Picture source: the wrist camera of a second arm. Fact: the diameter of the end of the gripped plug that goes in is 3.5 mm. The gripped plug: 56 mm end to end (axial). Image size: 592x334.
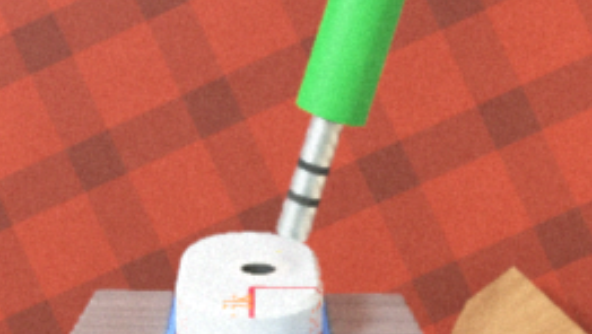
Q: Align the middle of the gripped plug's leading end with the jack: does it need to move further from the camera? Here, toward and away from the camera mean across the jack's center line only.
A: Yes
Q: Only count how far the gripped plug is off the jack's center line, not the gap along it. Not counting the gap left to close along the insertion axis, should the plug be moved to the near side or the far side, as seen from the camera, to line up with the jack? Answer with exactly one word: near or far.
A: far
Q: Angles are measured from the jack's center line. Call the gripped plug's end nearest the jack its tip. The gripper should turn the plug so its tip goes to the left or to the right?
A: So the tip goes to the right.
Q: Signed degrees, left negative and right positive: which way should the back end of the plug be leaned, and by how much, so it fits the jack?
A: -16°
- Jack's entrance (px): [258, 269]
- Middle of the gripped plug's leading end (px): [290, 238]
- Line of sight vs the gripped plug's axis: 73 deg
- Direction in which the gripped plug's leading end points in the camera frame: [-0.30, 0.95, 0.03]
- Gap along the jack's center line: 4.8 mm
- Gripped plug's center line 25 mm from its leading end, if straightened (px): [295, 4]
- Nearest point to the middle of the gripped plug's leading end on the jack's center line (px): [259, 225]
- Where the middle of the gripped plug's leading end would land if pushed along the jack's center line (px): [289, 283]
